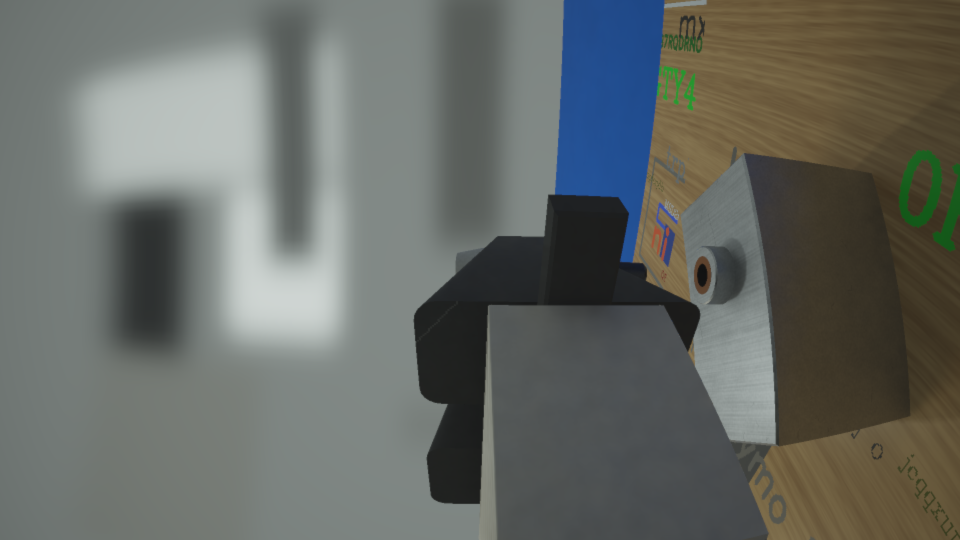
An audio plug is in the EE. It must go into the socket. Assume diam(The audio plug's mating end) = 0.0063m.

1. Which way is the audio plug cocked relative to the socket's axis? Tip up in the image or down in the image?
Down

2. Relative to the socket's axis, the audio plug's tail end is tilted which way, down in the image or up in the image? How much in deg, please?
2.3 degrees up

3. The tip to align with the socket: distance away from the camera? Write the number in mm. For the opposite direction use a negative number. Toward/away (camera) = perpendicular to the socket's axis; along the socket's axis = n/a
-0.2

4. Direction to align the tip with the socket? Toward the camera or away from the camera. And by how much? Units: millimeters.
0.2 mm toward

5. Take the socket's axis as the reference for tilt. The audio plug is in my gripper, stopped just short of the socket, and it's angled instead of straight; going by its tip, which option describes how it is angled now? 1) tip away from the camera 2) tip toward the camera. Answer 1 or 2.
2

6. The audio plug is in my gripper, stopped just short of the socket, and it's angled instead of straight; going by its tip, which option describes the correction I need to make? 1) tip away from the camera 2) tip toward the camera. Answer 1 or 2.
1
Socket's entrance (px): [702, 275]
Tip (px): [645, 274]
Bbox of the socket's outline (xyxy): [697, 263, 707, 286]
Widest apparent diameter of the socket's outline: 23 px
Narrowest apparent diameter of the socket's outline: 10 px
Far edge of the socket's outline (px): [697, 275]
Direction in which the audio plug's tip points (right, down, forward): [0.99, 0.05, -0.09]
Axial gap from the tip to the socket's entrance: 18.8 mm
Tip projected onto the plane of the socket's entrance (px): [701, 274]
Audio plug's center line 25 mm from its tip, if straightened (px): [560, 273]
